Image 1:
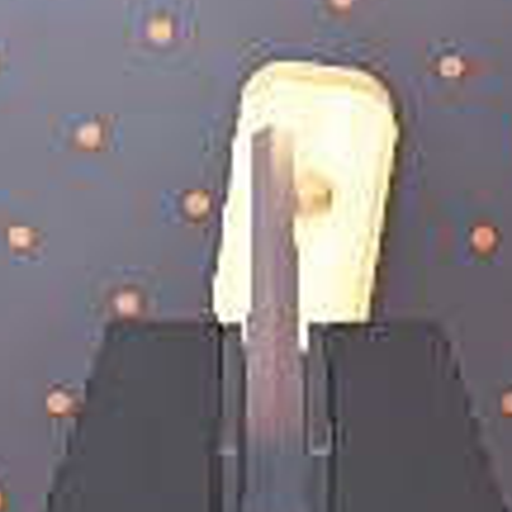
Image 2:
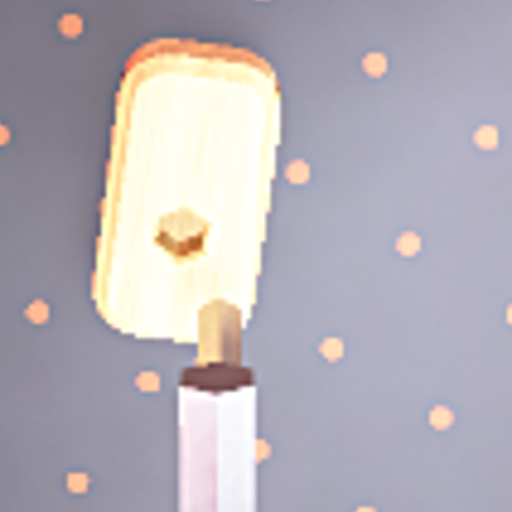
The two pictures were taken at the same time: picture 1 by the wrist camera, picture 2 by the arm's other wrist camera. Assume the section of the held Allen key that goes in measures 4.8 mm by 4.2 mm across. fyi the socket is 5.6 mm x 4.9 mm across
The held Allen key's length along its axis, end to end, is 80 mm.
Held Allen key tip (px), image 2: (219, 318)
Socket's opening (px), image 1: (310, 197)
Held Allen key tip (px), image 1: (272, 143)
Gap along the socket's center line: 3.9 mm
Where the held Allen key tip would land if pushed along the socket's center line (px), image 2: (219, 304)
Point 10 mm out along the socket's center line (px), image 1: (312, 235)
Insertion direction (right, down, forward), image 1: [0.00, -0.18, 0.98]
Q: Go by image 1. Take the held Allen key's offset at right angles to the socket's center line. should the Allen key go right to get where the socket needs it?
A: yes
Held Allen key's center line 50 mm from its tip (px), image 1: (274, 375)
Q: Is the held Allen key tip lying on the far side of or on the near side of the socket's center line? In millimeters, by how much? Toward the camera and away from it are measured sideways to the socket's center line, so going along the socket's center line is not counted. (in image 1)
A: Near side, 7.5 mm
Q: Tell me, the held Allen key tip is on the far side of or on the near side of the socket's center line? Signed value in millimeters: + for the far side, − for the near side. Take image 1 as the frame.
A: -7.5
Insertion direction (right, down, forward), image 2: [0.00, -0.22, 0.97]
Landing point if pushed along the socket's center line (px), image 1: (272, 130)
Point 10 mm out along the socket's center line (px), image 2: (178, 269)
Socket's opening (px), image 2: (180, 234)
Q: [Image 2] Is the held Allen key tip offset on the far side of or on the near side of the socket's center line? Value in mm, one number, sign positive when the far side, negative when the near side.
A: 7.2
